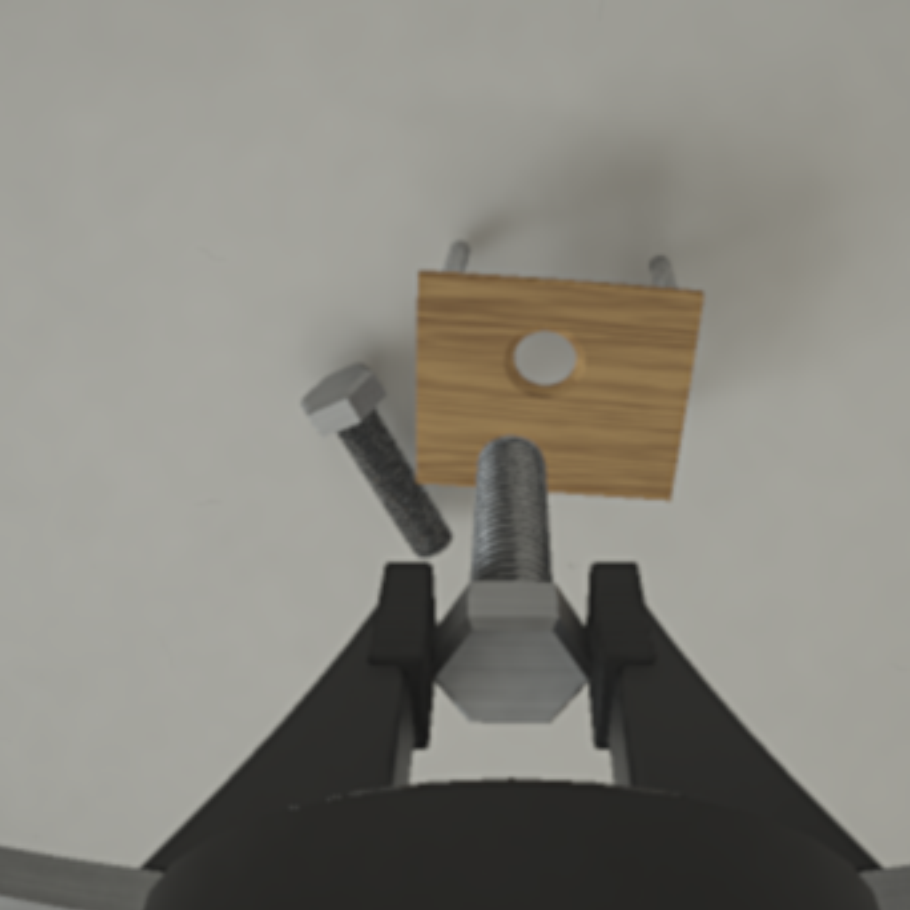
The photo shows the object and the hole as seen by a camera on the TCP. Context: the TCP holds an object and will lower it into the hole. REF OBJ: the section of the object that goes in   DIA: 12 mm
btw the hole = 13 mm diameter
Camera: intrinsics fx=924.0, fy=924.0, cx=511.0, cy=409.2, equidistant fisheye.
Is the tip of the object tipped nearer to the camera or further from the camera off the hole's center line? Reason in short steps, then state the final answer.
Tip at x=511, y=463
50 mm back along its center line: x=511, y=664
If it were straight, that would be at x=491, y=672
The difference has a component of 8.8 px nearer to the camera
At about 5.48 px/mm, that's 8.8 / 5.48 = 1.6 mm
Its tail end leans asin(1.6 / 50) = 2° that way, so its tip points further from the camera
So: further
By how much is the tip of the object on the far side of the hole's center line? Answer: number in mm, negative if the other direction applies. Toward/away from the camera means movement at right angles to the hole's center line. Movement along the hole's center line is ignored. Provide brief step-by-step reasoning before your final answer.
Tip at x=511, y=463, hole at x=545, y=362
Gap along the axis ≈ 38.1 mm
Pushed straight in, it lands at x=521, y=365
Its miss has a component of 4.5 px further from the camera
Scale that way ≈ 4.33 px/mm
Offset = 4.5 / 4.33 = 1.0 mm
So: 1.0
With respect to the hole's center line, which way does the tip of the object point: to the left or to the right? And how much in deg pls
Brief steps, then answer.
Tip at x=511, y=463
50 mm back along its center line: x=511, y=664
If it were straight, that would be at x=491, y=672
The difference has a component of 19.8 px to the right
At about 7.87 px/mm, that's 19.8 / 7.87 = 2.5 mm
Its tail end leans asin(2.5 / 50) = 3° that way, so its tip points to the left
So: 3 deg left
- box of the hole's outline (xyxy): [513, 334, 576, 390]
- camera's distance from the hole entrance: 19.1 cm
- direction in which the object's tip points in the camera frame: [0.00, -0.46, 0.89]
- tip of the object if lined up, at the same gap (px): x=540, y=460
